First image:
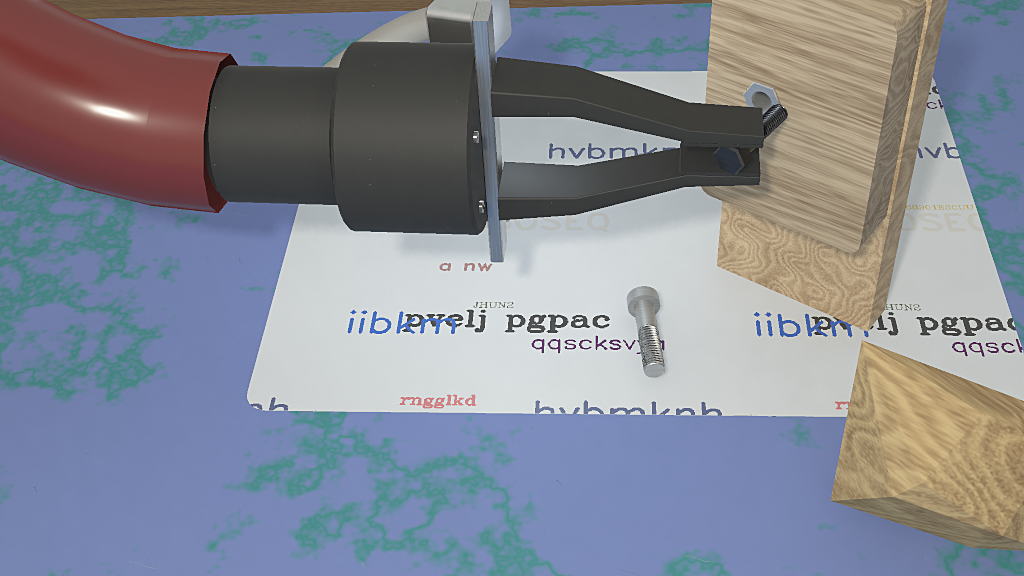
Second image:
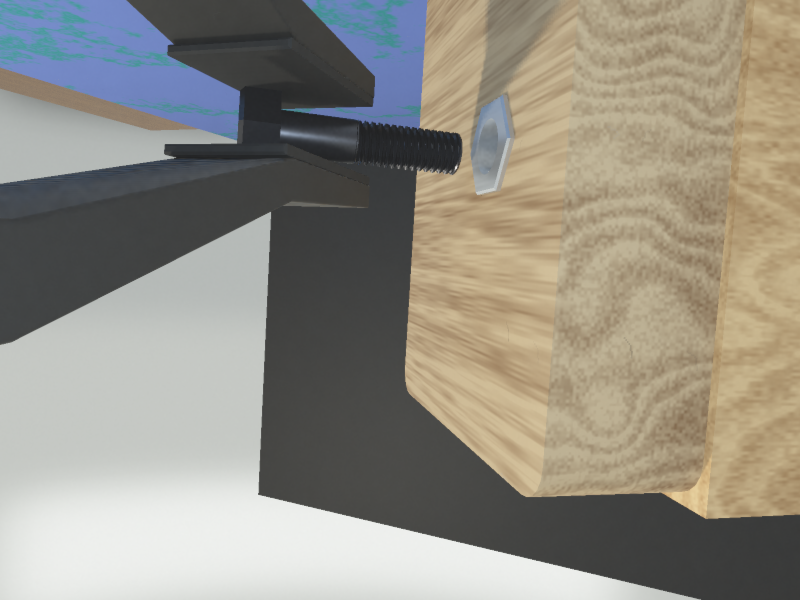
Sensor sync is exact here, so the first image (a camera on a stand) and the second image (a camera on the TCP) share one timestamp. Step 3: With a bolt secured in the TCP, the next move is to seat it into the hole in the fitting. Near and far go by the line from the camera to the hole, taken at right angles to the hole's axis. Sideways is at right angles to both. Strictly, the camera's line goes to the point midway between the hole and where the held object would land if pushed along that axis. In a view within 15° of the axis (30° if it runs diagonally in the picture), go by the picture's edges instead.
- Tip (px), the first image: [779, 111]
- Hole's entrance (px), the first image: [761, 101]
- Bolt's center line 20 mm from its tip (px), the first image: [754, 135]
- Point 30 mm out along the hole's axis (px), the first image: [724, 136]
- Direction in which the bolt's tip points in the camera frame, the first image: [0.62, -0.55, 0.55]
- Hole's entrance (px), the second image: [487, 146]
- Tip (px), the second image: [455, 154]
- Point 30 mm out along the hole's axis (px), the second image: [313, 128]
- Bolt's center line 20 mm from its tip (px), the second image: [350, 141]
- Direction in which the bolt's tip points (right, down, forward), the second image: [0.96, 0.05, 0.26]
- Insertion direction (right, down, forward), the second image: [0.97, 0.04, 0.24]
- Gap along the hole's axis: 2.5 mm
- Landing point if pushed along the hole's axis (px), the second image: [468, 155]
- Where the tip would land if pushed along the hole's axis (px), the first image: [782, 108]
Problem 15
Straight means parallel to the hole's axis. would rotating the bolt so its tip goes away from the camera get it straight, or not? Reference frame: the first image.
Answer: yes
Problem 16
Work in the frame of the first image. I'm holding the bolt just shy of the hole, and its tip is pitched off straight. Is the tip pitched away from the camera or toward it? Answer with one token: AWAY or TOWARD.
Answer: TOWARD
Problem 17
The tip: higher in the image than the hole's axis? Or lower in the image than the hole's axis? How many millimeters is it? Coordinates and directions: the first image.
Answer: 8.3 mm lower
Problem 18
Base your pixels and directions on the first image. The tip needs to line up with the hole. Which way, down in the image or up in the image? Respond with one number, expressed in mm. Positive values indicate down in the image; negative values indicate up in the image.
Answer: -8.3
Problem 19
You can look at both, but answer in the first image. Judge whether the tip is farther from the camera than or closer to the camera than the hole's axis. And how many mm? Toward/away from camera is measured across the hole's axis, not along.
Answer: 5.4 mm closer
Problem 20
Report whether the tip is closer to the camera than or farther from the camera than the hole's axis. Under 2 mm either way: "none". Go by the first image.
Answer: Closer
